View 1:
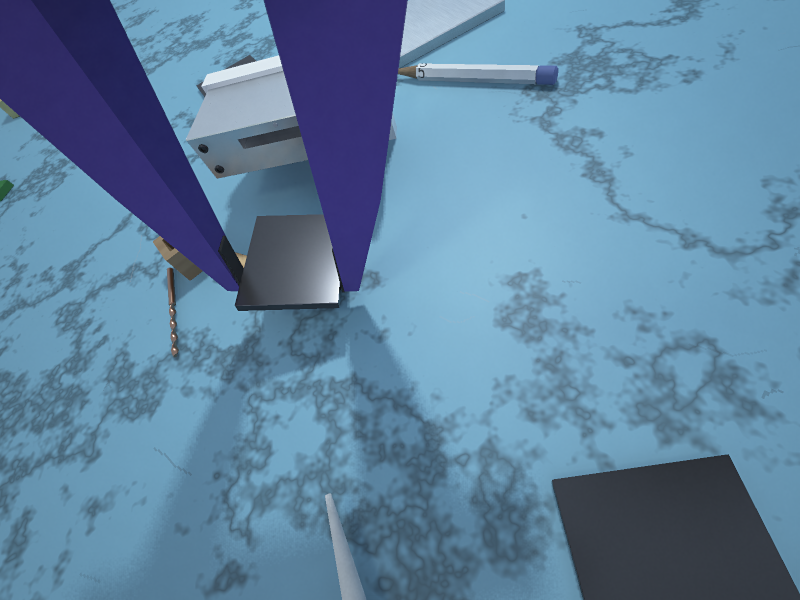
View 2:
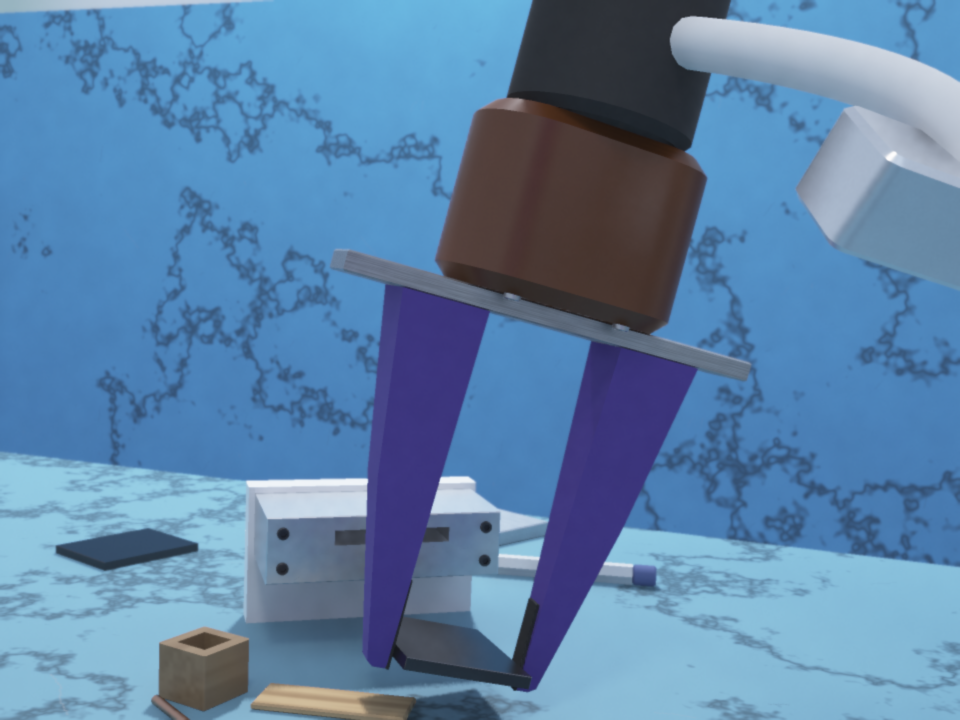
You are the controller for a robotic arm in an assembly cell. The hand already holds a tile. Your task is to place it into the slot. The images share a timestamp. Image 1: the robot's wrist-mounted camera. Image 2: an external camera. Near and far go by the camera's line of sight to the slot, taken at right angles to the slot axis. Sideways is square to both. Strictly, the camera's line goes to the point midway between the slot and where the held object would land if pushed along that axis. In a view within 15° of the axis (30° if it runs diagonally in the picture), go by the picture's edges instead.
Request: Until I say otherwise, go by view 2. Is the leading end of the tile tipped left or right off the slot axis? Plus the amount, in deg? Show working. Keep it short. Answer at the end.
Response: Leading end at [421, 625]
30 mm back along its center line: [449, 653]
If it were straight, that would be at [445, 657]
The difference has a component of 4.4 px right
At about 3.23 px/mm, that's 4.4 / 3.23 = 1.4 mm
Its tail end leans asin(1.4 / 30) = 3° that way, so its leading end points left
Answer: 3 deg left

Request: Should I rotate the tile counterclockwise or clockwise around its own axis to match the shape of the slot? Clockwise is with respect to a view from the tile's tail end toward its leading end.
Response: Counterclockwise

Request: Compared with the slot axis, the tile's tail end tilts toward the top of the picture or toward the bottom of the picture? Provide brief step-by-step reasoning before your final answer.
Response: Leading end at [421, 625]
30 mm back along its center line: [449, 653]
If it were straight, that would be at [445, 657]
The difference has a component of 3.1 px toward the top of the picture
At about 3.22 px/mm, that's 3.1 / 3.22 = 1.0 mm
Its tail end leans asin(1.0 / 30) = 2° that way, so its leading end points toward the bottom of the picture
Answer: Up

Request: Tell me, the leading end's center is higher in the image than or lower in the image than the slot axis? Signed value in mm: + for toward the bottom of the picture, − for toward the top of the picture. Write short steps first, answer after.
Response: Leading end at [421, 625], slot at [392, 536]
Gap along the axis ≈ 29.9 mm
Pushed straight in, it lands at [400, 597]
Its miss has a component of 62.5 px toward the bottom of the picture
Scale that way ≈ 2.79 px/mm
Offset = 62.5 / 2.79 = 22.4 mm
Answer: 22.4
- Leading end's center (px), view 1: [301, 217]
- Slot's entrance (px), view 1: [281, 135]
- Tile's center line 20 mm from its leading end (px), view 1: [296, 250]
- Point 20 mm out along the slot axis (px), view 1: [273, 165]
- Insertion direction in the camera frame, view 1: [0.00, -0.85, 0.53]
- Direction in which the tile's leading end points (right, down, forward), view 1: [-0.03, -0.82, 0.57]
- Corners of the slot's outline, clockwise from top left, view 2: [335, 530], [449, 526], [448, 541], [334, 545]
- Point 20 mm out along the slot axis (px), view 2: [405, 550]
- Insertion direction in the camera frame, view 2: [-0.29, -0.10, 0.95]
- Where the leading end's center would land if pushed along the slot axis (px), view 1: [310, 172]
